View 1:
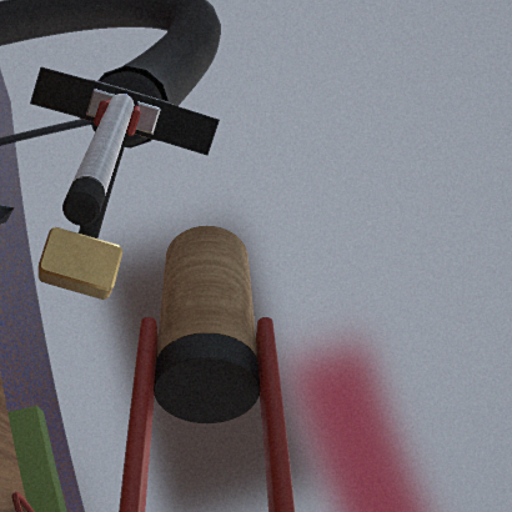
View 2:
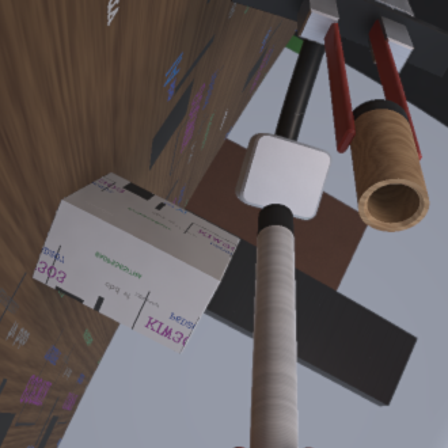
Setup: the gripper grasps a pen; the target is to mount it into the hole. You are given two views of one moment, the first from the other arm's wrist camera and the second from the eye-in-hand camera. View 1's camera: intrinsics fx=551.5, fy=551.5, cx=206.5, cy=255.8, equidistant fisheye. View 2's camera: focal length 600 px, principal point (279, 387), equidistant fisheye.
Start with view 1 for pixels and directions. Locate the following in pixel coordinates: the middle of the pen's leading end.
(80, 211)
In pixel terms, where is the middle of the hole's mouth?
(206, 259)
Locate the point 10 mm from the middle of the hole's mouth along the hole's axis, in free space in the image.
(206, 238)
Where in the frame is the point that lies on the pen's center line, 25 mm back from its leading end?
(95, 172)
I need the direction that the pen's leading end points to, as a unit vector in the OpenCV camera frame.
[0.02, 0.54, -0.84]
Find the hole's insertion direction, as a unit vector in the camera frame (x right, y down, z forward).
[0.00, 0.60, -0.80]
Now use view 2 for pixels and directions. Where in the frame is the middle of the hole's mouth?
(394, 206)
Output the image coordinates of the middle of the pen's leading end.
(275, 215)
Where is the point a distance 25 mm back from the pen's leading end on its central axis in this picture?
(275, 273)
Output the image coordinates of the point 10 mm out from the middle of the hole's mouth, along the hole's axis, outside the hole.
(398, 229)
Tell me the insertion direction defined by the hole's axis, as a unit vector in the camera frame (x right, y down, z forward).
[0.01, -0.86, 0.52]
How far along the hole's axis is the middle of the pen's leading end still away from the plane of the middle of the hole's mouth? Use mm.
4.9 mm
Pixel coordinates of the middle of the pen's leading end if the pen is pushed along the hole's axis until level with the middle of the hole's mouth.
(276, 204)
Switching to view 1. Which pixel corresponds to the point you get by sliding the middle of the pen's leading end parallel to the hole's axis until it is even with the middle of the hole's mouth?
(76, 221)
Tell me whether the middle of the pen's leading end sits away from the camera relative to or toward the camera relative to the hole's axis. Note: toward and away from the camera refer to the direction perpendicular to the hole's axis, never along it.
Toward
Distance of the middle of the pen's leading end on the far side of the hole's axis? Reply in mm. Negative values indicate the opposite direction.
-5.6
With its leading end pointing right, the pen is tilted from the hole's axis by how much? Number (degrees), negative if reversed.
0
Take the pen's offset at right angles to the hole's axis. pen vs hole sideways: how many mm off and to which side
35.2 mm, left
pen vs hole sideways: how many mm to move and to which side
35.2 mm, right
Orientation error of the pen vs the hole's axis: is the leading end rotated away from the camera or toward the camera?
Toward
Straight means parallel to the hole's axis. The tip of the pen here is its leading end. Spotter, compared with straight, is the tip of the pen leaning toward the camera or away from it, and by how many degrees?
Toward the camera, 5°
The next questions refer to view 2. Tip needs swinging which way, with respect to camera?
Toward the camera.
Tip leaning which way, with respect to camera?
Away from the camera.
